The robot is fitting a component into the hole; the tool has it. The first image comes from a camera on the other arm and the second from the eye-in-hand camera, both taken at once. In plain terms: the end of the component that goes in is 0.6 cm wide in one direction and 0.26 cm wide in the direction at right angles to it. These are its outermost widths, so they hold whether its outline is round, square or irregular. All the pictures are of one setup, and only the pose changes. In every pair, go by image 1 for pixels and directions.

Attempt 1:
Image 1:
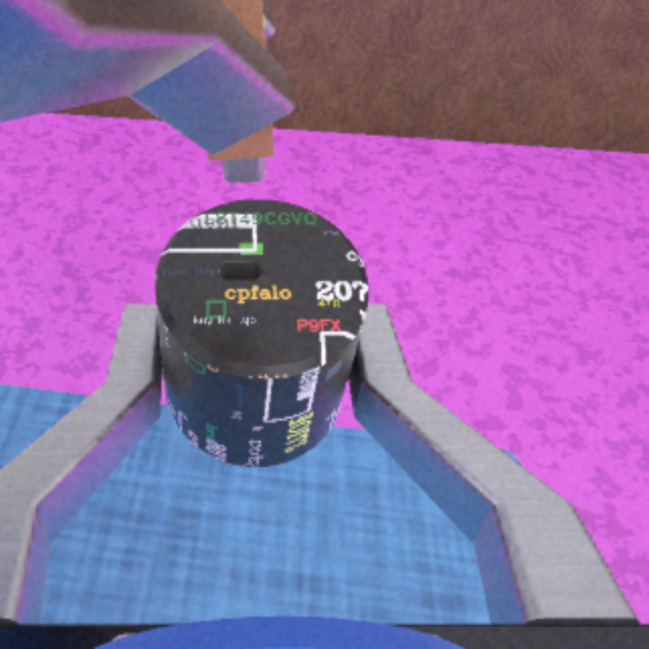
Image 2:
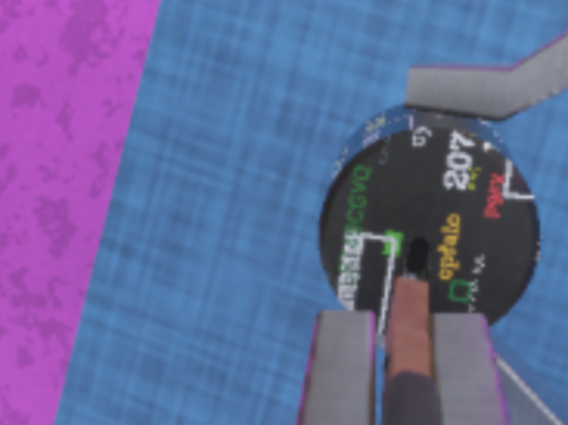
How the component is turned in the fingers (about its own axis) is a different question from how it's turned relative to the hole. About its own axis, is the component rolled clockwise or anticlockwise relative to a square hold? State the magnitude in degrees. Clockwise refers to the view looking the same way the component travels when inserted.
7.9 degrees clockwise
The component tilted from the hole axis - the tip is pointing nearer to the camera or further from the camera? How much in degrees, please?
0.9 degrees further
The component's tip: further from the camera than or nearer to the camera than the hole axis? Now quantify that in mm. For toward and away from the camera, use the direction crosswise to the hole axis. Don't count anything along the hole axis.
1.8 mm further

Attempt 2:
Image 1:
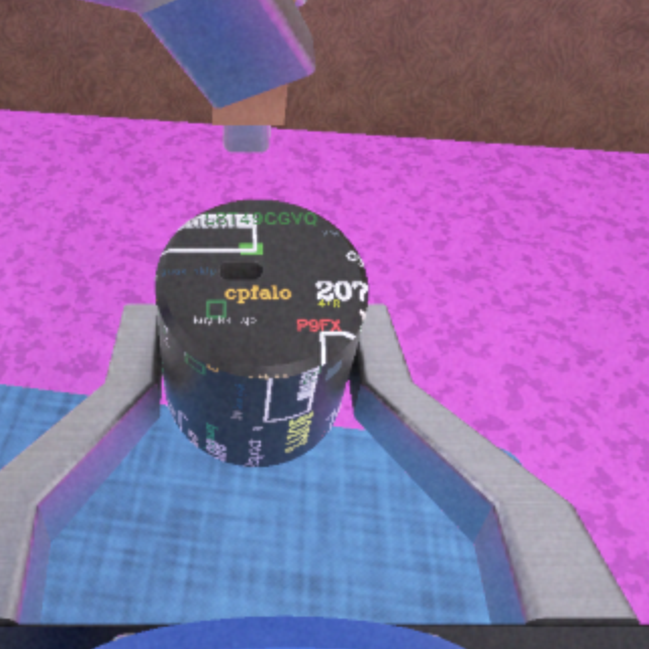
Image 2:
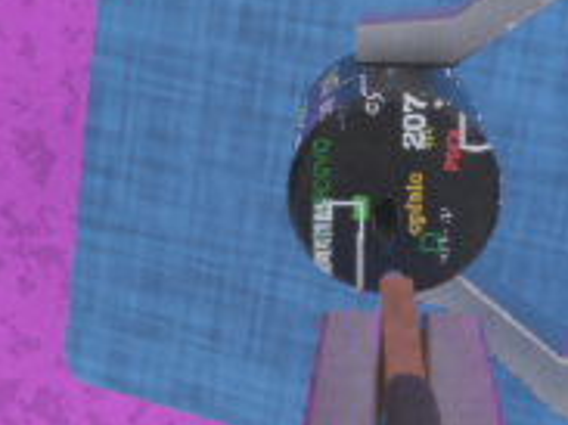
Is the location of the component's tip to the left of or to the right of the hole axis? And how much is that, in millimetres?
0.0 mm
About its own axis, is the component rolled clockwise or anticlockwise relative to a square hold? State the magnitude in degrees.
0.0 degrees
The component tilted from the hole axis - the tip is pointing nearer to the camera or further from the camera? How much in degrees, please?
0.0 degrees
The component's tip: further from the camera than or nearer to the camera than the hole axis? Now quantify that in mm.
0.0 mm

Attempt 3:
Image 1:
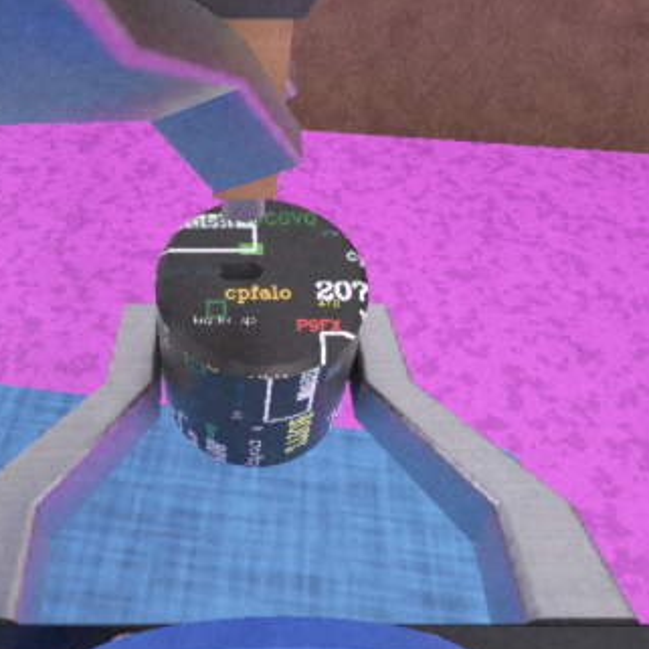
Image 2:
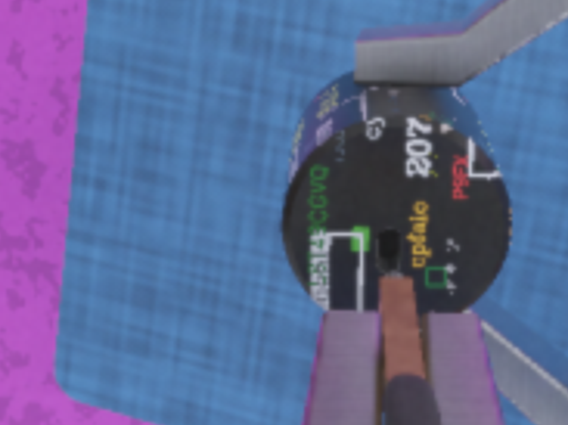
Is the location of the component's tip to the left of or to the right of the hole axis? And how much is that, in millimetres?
0.1 mm left
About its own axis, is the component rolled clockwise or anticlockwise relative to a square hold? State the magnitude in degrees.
0.0 degrees
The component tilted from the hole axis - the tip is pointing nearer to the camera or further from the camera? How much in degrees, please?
0.1 degrees nearer
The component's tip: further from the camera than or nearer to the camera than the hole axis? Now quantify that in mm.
0.1 mm nearer

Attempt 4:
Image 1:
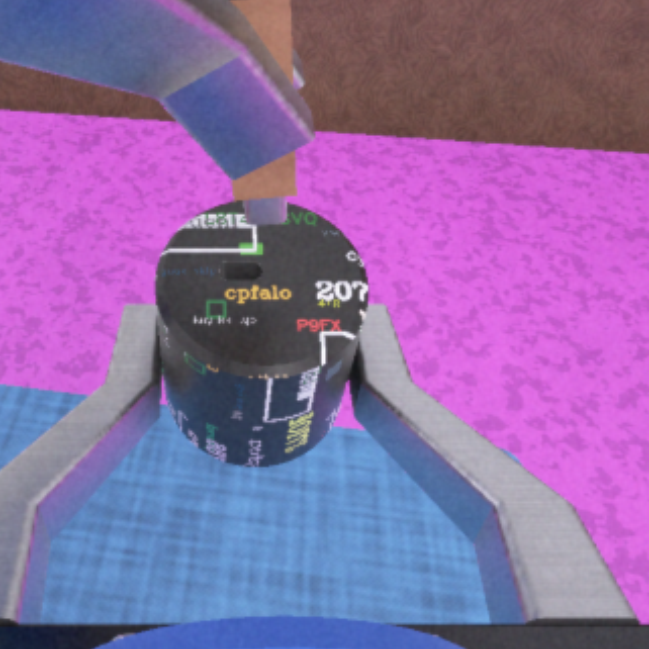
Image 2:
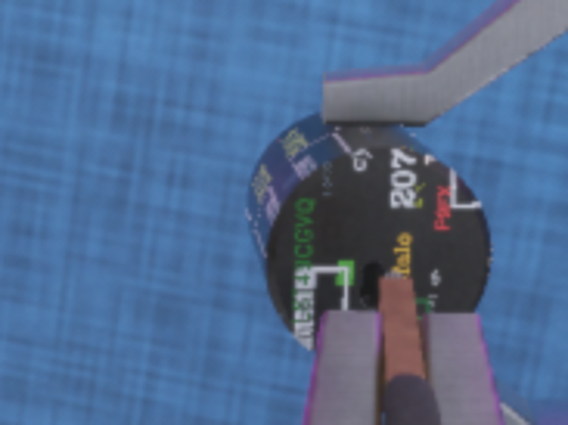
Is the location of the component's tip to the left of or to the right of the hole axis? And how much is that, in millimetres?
3.3 mm right
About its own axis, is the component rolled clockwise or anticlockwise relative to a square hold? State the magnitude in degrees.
0.0 degrees
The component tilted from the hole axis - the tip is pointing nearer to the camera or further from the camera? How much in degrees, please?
8.4 degrees nearer

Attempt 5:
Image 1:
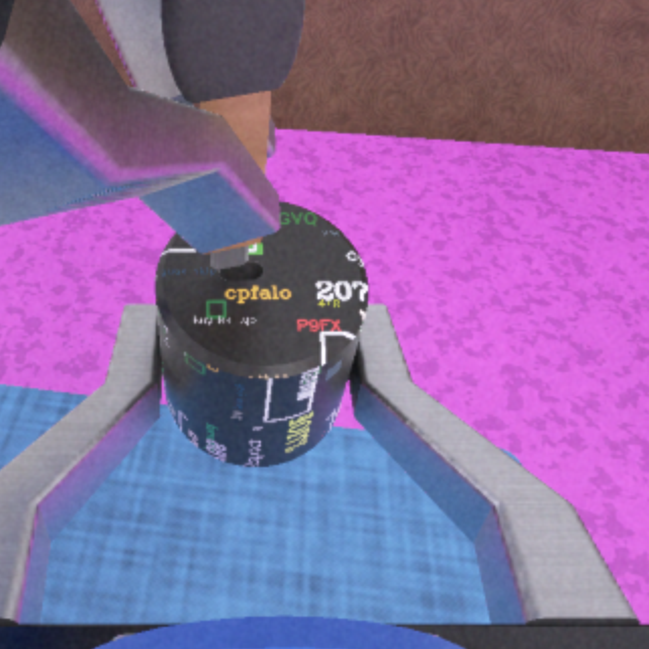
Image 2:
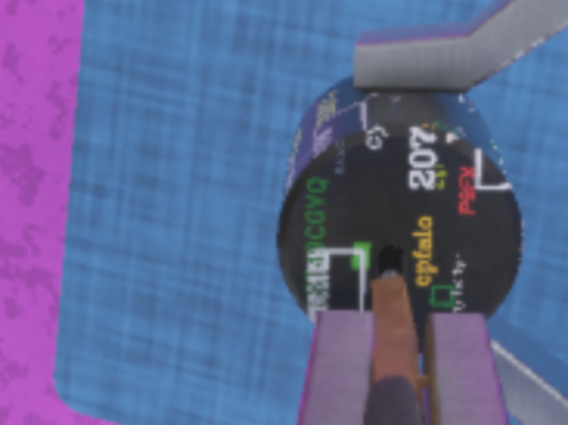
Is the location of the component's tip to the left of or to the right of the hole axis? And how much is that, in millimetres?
1.9 mm left
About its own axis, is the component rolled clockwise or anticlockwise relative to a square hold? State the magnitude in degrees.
14.1 degrees anticlockwise
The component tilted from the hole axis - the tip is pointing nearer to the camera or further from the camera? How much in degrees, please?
0.5 degrees nearer
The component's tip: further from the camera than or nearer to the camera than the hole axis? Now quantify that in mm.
0.2 mm nearer
